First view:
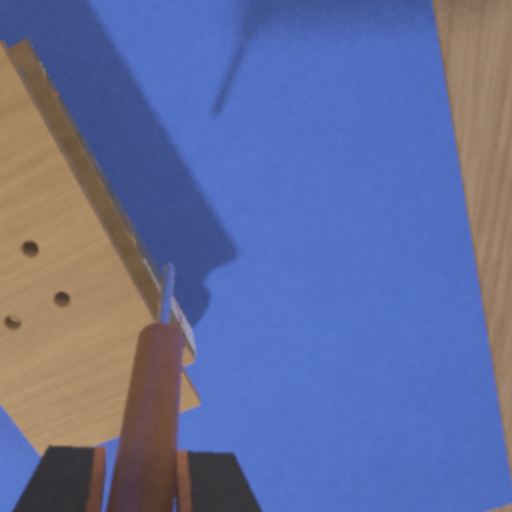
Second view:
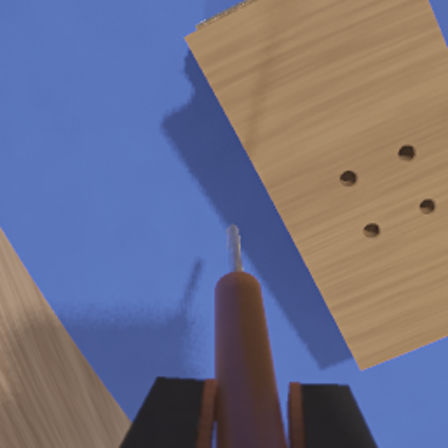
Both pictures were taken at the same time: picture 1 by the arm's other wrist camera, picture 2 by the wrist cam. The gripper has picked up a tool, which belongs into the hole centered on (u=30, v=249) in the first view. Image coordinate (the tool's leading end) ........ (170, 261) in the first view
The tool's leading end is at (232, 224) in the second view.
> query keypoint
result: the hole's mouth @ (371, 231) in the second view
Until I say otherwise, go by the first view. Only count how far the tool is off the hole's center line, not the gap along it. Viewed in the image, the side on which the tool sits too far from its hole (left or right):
Right
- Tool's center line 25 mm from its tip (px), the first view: (163, 315)
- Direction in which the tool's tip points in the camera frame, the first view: [0.10, -0.54, 0.83]
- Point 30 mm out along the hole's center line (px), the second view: (397, 298)
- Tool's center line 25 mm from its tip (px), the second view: (236, 269)
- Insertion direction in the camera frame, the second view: [0.02, -0.48, 0.88]
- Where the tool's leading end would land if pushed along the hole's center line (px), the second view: (232, 221)
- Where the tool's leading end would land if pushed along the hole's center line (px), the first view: (169, 259)
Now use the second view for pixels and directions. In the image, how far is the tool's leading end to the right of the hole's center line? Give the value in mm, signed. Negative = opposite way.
-33
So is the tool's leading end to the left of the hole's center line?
Yes
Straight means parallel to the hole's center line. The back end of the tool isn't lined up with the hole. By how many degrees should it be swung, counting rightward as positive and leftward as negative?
-5°
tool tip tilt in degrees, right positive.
-5
